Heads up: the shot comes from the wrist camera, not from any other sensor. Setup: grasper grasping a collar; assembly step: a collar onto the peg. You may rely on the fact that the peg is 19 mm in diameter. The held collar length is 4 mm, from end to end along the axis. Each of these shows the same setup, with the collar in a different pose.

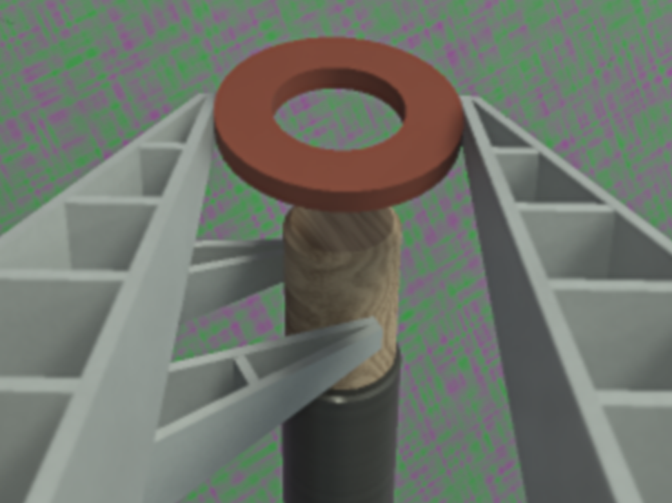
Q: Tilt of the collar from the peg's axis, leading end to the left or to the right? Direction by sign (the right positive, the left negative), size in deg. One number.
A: -2

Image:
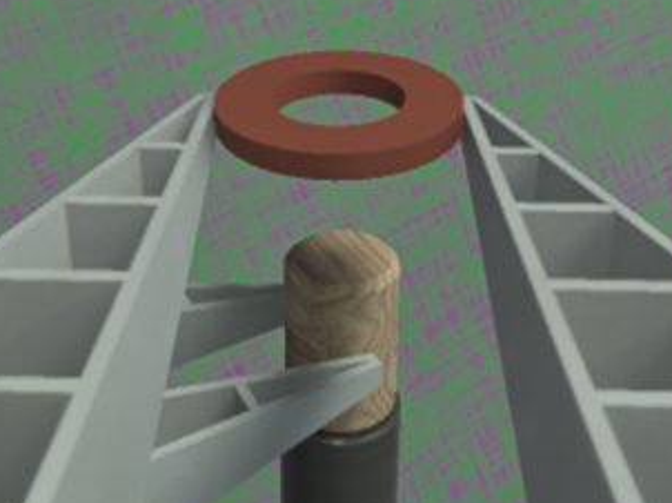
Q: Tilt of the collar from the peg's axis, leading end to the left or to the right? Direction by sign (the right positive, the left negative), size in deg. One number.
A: 1

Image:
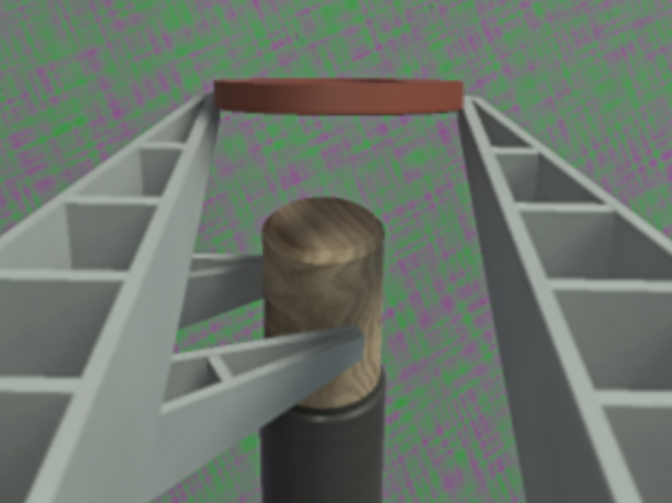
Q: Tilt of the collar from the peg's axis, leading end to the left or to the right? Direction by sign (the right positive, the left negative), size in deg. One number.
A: 0

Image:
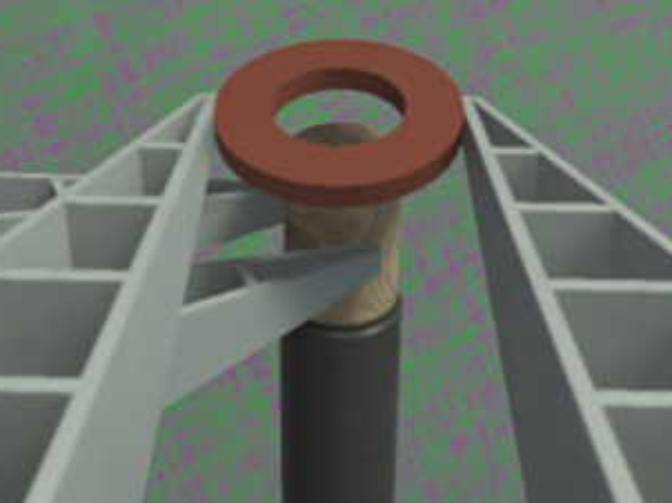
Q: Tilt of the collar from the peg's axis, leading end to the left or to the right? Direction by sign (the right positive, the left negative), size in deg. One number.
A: 1

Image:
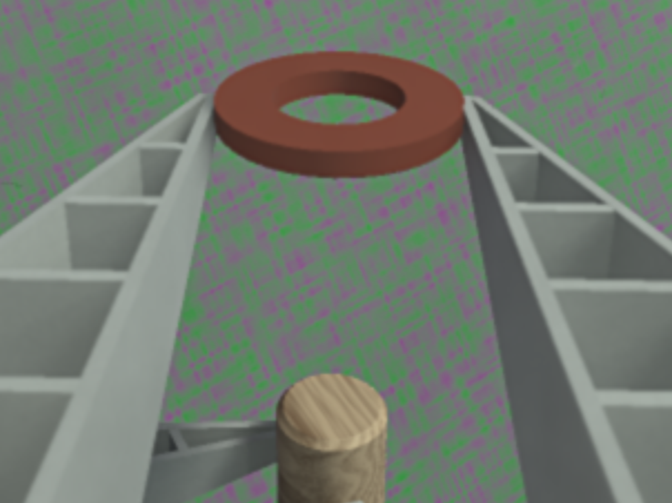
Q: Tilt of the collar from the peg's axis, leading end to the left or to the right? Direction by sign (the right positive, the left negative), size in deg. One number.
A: 0

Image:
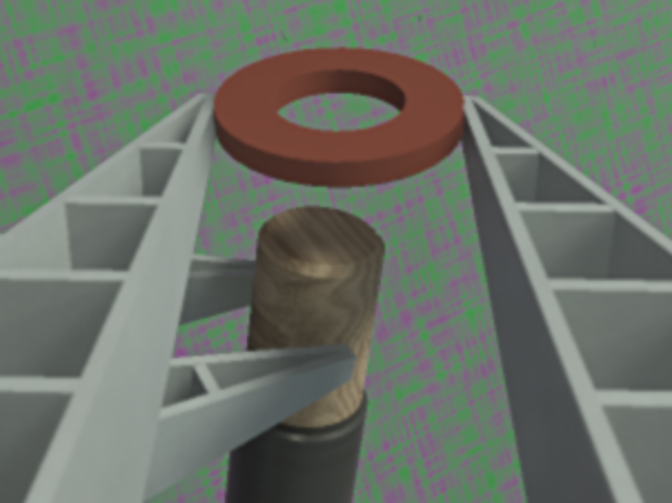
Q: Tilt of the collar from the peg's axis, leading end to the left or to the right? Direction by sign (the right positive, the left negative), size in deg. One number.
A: 7

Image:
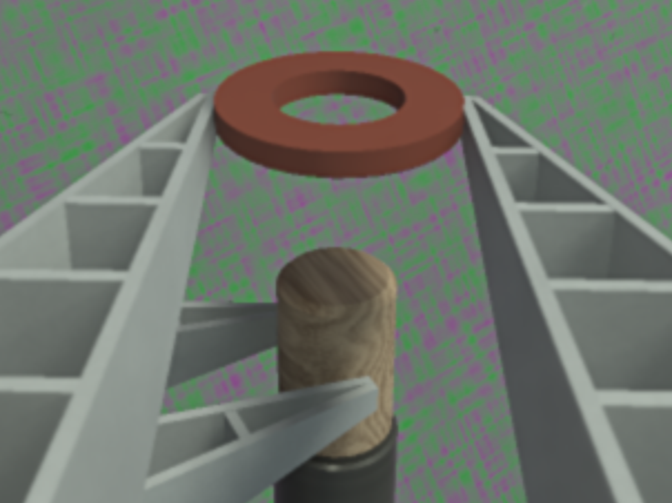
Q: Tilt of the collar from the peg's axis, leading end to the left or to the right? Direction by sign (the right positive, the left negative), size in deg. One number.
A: 0

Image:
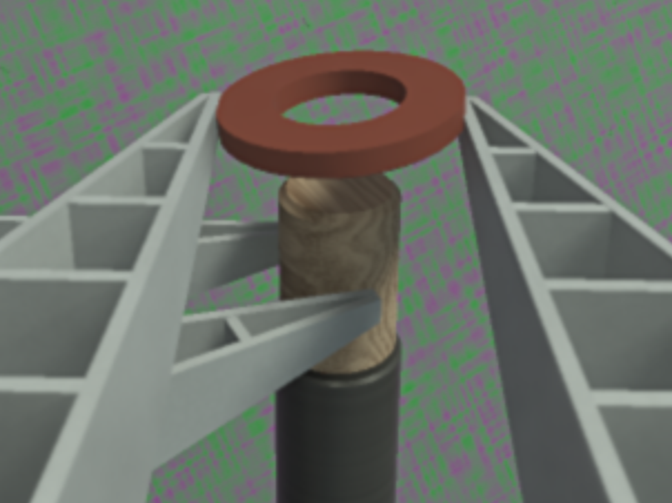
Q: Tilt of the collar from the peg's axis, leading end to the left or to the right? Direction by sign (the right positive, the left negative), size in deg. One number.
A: 5
